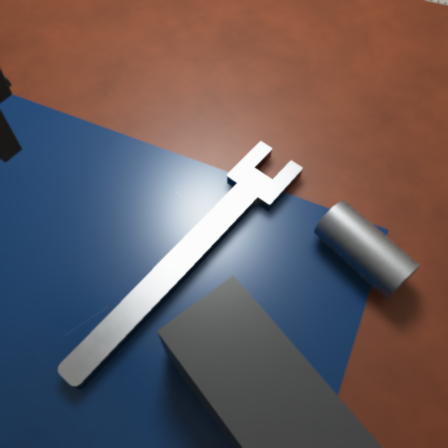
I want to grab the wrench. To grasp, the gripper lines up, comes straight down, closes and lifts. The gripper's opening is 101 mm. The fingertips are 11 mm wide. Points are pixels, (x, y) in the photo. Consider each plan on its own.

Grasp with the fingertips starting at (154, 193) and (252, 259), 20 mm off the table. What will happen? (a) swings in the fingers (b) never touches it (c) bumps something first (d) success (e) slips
b

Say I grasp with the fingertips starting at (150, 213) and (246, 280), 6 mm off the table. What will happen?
It's held firmly, and lifts cleanly.

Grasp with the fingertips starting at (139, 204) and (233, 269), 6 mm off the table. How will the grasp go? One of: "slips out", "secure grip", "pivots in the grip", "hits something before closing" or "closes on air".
secure grip
